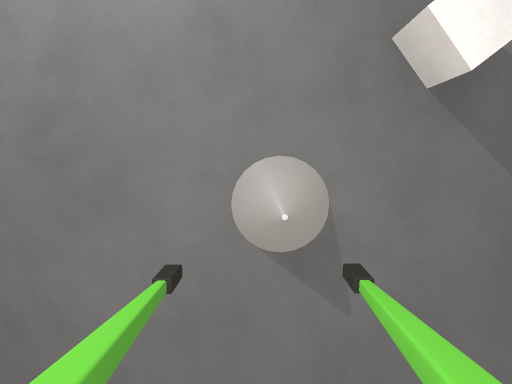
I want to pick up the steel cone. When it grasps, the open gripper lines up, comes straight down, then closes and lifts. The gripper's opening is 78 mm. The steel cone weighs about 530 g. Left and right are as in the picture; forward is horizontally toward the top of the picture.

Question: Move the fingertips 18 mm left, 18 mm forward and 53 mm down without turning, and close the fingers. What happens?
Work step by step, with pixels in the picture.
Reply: Open fingertips: [176, 213] and [293, 212]
Their height above the table: 29 mm
Way in: a finger hits the steel cone at [295, 214].
Answer: A finger hits the steel cone on the way in.

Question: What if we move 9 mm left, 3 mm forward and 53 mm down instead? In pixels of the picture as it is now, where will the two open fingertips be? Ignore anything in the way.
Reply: [190, 234] and [306, 234]

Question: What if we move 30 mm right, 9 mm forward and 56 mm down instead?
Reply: [248, 226] and [364, 225]

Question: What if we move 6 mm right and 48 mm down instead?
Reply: [212, 241] and [331, 241]

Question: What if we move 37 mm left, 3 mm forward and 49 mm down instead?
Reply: [146, 237] and [264, 236]

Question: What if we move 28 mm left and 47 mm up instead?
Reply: [59, 326] and [296, 326]

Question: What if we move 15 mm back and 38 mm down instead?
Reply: [199, 269] and [324, 268]

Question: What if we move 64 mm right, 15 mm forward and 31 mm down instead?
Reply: [304, 226] and [439, 225]

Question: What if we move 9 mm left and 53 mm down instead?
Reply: [190, 239] and [306, 239]
